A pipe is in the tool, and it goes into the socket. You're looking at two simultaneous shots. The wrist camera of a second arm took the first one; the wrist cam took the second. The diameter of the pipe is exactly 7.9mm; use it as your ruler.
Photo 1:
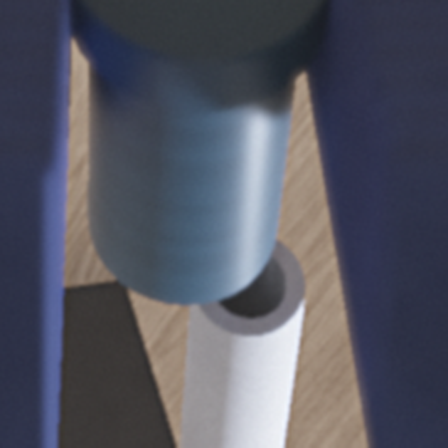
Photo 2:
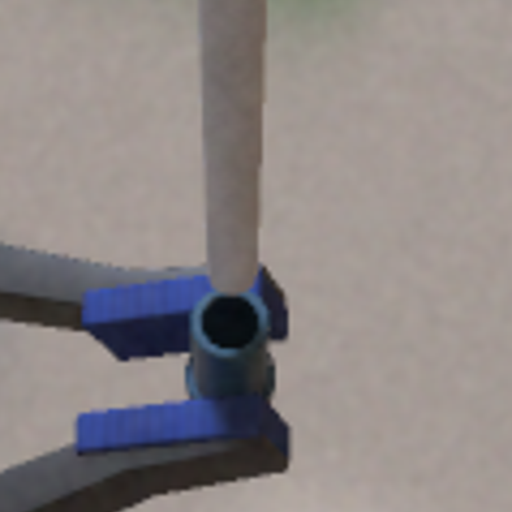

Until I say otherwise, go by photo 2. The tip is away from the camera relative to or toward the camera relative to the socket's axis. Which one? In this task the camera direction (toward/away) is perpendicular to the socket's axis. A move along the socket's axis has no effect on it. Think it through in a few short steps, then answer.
Photo 2: tip at (232, 271), socket at (230, 321)
Photo 1: tip at (248, 282), socket at (182, 218)
Let g be the gap along the axis, d the offset away from photo 2's camera, and s the offset to the right in photo 2
s ≈ 0.3 mm
In photo 2 it looks 7.7 mm out along the axis: 0.39 g + 0.92 d = 7.7
In photo 1 it looks 3.8 mm out along the axis: 0.53 g - 0.07 d - 0.84 s = 3.8
Solving: g = 8.3 mm, d = 4.9 mm
Answer: away
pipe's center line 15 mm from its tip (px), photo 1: (236, 391)
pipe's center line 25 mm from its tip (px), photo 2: (232, 196)
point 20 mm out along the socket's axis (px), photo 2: (230, 268)
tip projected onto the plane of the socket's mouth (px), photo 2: (232, 292)
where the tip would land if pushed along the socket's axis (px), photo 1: (256, 215)
